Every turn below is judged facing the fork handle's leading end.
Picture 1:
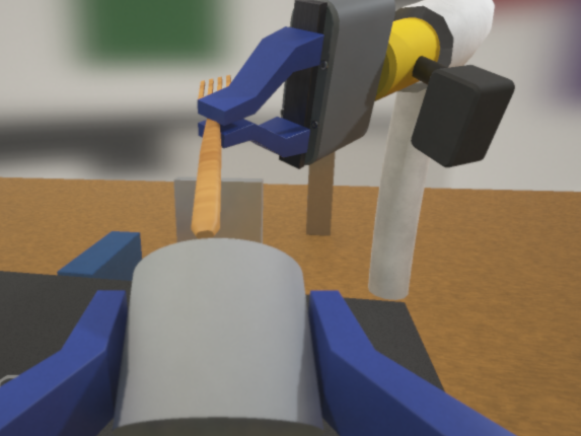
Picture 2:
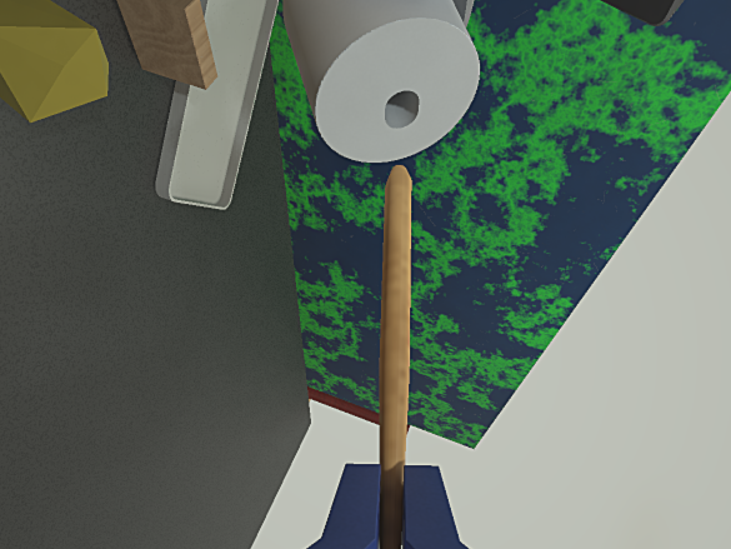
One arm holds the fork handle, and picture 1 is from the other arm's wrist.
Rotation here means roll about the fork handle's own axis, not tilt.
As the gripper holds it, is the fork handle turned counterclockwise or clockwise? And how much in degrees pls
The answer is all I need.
13° counterclockwise
